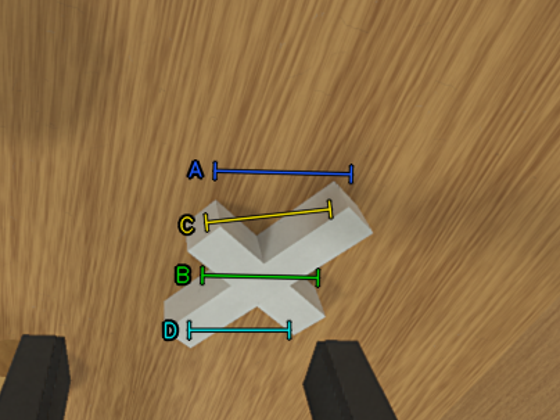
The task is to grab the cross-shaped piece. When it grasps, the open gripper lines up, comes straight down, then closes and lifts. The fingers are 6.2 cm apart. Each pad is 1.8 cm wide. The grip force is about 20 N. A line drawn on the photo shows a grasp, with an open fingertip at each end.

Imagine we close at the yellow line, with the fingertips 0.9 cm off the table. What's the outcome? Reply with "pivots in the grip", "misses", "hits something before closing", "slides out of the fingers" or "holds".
hits something before closing
